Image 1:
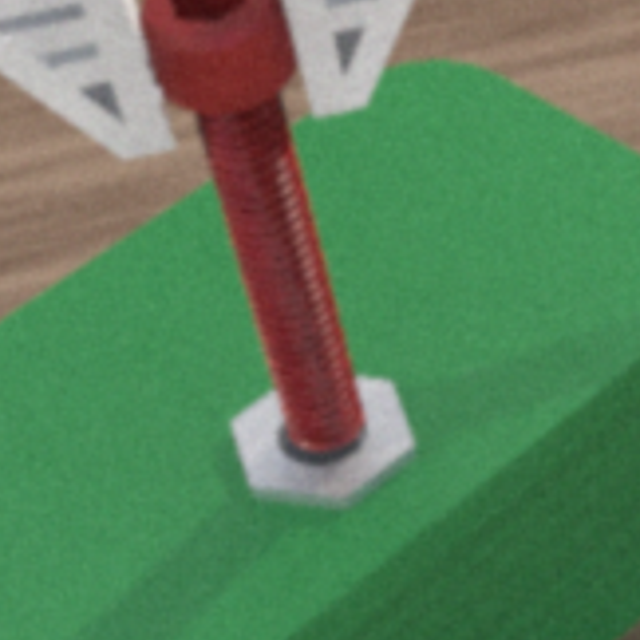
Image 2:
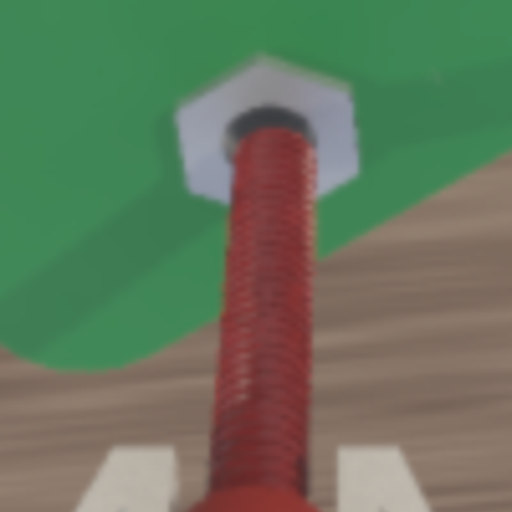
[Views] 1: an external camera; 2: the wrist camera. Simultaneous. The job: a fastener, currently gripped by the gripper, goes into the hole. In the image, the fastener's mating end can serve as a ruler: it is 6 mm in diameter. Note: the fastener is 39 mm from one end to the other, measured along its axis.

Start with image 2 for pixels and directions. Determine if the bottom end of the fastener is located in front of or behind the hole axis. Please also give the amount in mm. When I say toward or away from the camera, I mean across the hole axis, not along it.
0 mm

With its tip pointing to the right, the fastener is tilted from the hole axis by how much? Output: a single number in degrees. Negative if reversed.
3

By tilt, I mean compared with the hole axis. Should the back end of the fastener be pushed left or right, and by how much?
Right, 3°

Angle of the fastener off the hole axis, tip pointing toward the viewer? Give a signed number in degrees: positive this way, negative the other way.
0

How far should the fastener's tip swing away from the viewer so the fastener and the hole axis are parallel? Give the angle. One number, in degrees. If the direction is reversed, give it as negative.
0

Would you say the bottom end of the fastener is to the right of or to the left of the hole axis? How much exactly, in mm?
0 mm

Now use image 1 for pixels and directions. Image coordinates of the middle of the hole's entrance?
[322, 432]

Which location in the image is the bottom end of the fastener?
[326, 423]

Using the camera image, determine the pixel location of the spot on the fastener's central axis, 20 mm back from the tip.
[270, 222]

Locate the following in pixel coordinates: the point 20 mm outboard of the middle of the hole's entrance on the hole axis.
[283, 230]

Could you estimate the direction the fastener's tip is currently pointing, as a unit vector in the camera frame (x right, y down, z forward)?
[0.06, 0.67, 0.74]

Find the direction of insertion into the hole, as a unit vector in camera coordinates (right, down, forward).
[0.00, 0.68, 0.73]

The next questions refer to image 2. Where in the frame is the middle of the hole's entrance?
[268, 143]

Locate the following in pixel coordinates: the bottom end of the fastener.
[275, 159]

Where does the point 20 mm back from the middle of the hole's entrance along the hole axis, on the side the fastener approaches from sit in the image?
[275, 349]

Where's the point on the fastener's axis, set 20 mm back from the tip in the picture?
[264, 368]

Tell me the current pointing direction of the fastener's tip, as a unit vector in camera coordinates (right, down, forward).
[0.00, -0.49, 0.87]

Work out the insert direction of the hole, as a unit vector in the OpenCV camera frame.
[-0.06, -0.50, 0.87]

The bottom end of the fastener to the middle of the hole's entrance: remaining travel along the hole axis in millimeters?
1 mm

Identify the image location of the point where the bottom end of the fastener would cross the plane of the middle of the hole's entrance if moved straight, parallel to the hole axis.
[274, 147]

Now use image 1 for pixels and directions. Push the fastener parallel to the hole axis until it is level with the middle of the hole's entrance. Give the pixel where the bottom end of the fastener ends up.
[328, 435]

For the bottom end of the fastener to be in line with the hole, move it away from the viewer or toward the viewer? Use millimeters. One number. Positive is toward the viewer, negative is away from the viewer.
0
